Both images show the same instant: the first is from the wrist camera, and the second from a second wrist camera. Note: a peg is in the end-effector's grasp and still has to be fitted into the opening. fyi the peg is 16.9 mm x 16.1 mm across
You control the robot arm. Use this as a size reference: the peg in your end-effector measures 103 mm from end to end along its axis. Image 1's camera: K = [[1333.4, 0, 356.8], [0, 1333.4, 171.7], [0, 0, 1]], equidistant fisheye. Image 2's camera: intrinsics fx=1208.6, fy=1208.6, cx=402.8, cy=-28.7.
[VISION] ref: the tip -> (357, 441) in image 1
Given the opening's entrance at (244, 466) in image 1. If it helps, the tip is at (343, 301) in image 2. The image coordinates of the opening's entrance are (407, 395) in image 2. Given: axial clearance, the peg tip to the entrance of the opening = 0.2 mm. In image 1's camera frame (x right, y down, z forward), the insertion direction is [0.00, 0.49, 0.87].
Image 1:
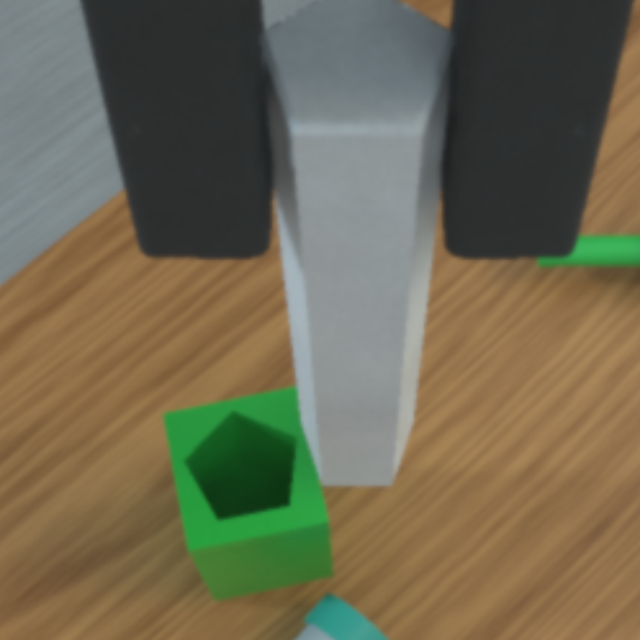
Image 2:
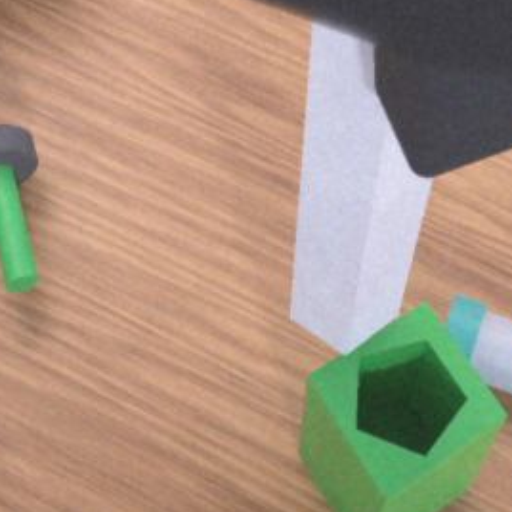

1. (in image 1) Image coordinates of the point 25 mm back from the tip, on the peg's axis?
(357, 384)
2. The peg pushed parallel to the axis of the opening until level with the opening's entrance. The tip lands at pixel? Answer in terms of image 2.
(343, 302)
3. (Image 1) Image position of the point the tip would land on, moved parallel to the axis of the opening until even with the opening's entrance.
(357, 441)
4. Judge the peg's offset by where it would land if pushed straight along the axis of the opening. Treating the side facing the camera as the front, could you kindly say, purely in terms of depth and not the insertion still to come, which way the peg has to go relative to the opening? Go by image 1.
Toward the front
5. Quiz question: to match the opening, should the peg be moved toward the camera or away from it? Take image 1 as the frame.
Toward it
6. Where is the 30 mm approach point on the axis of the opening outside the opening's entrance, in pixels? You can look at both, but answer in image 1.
(226, 400)
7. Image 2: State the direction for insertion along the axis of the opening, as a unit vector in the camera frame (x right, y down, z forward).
[-0.10, 0.62, 0.78]
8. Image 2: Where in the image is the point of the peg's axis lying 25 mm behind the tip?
(354, 231)
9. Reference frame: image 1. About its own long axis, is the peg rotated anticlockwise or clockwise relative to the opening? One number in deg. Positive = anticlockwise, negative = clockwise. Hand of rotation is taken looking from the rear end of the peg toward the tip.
-13
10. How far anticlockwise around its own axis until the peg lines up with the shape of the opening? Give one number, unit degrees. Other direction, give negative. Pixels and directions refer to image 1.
13
